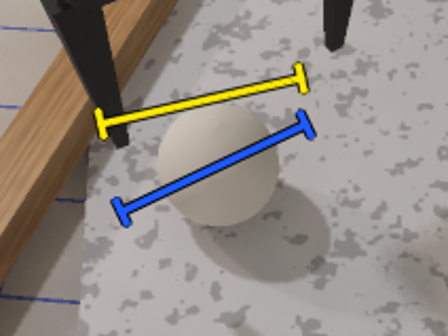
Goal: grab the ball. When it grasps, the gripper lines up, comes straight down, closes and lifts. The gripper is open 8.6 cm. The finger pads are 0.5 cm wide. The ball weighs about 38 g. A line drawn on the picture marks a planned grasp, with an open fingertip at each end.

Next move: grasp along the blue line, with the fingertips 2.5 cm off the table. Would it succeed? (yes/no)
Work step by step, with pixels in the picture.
Open fingertips: [121, 212] and [305, 124]
Way in: clear.
The fingers overlap it by 2.4 cm from their tips.
Width at the pads: 4.9 cm
Once gripped, the pads press on it head-on.
Weight: about 38 g
Center of mass: [218, 165], 0.1 cm horizontally from the middle of where it's gripped
The pads can hold that.
Answer: yes
